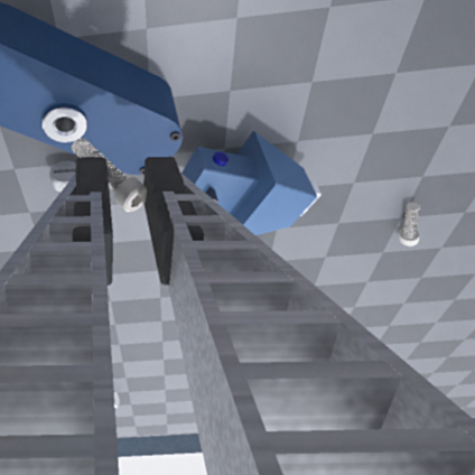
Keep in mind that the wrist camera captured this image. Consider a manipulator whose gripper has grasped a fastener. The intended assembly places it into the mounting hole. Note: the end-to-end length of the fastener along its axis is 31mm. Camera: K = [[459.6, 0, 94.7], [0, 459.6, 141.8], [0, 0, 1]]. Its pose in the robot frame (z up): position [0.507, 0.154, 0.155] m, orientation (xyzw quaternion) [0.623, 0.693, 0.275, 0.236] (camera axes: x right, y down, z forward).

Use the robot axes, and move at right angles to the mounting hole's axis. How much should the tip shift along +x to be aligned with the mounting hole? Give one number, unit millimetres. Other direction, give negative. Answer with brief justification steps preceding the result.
Move right ≈ -5.0 mm, along [-0.05, 1.00, 0.00]
Move farther from the camera ≈ 2.8 mm, along [1.00, 0.05, 0.00]
x: -5.0 × -0.05 + 2.8 × 1.0 = 3.0 mm
Final answer: 3.0
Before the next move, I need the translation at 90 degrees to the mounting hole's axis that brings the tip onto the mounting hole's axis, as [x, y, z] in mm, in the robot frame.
[3.0, -4.8, 0.0]
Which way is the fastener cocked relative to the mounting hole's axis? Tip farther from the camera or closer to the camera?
Farther
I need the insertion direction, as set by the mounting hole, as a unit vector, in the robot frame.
[0.00, 0.00, -1.00]
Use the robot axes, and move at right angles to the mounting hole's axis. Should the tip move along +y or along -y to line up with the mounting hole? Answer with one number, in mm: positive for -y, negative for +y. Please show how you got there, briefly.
Move right ≈ -5.0 mm, along [-0.05, 1.00, 0.00]
Move farther from the camera ≈ 2.8 mm, along [1.00, 0.05, 0.00]
y: -5.0 × 1.0 + 2.8 × 0.05 = -4.9 mm
Final answer: 4.9
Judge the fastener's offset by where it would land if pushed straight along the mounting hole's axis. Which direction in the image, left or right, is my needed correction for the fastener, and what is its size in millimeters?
Left, 5.0 mm
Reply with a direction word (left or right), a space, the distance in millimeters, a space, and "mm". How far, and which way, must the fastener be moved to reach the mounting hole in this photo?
left 5.0 mm
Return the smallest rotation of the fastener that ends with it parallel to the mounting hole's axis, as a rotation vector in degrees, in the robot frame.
[34, 6, 0]
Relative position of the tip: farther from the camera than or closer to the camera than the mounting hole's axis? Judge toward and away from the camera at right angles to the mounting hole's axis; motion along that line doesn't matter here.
Closer
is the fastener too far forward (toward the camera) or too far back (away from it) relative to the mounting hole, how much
too far forward, 2.8 mm
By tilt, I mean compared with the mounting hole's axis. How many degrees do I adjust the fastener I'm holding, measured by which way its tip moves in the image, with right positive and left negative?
34°
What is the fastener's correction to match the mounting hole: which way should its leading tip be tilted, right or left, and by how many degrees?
Right, 34 degrees
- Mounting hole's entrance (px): (64, 126)
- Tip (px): (78, 144)
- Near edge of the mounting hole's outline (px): (64, 118)
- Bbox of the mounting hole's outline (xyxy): [54, 118, 74, 134]
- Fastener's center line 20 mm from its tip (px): (114, 178)
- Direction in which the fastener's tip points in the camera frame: [-0.58, -0.53, 0.62]
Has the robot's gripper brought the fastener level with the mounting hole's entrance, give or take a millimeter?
No
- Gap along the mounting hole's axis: 12.3 mm
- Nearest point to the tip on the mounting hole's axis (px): (63, 150)
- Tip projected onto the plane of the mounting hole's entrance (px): (78, 120)
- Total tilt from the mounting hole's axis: 35°
